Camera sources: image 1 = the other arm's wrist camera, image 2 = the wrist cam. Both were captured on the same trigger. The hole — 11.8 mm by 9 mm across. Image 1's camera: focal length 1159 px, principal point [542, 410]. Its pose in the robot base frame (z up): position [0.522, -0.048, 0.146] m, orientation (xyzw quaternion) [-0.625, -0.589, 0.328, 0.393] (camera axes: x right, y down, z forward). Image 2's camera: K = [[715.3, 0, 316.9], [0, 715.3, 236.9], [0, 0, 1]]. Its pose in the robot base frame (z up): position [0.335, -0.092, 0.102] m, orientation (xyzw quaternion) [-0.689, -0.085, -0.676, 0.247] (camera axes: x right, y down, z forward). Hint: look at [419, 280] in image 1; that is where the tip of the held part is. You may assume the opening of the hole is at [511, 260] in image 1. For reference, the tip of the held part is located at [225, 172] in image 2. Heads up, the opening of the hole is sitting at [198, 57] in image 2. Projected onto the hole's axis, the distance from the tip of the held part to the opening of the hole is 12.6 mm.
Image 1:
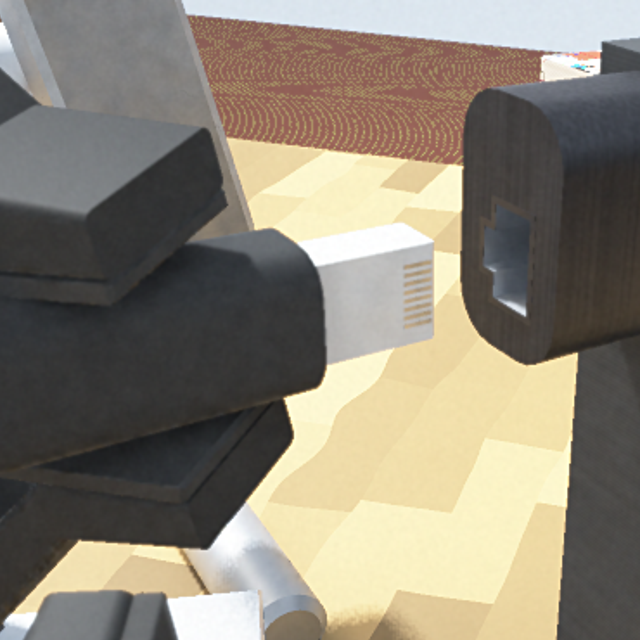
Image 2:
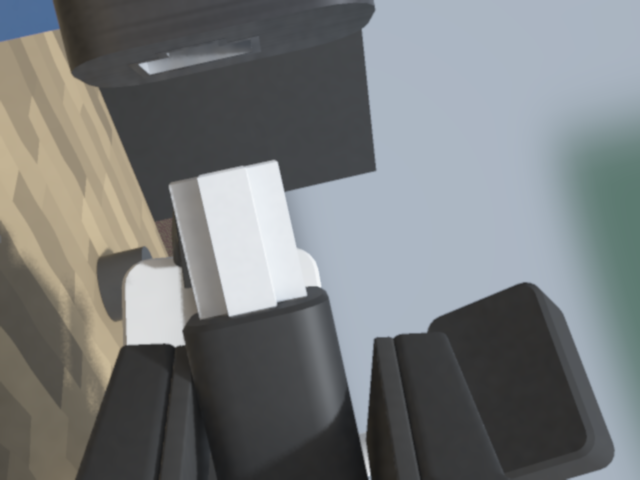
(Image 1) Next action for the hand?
It's lined up and straight, so guide it straight in.
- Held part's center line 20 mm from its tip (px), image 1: [252, 318]
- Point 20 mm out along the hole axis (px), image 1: [361, 293]
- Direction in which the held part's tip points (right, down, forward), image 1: [0.80, -0.25, 0.54]
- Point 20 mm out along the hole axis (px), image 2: [240, 237]
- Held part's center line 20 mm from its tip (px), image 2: [265, 348]
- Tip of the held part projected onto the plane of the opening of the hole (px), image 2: [197, 57]
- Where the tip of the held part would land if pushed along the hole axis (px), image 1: [510, 260]

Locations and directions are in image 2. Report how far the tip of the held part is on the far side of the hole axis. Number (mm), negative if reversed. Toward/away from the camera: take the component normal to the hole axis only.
0.0

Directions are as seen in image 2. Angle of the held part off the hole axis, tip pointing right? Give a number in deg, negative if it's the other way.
1

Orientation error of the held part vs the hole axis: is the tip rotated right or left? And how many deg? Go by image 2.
1° right
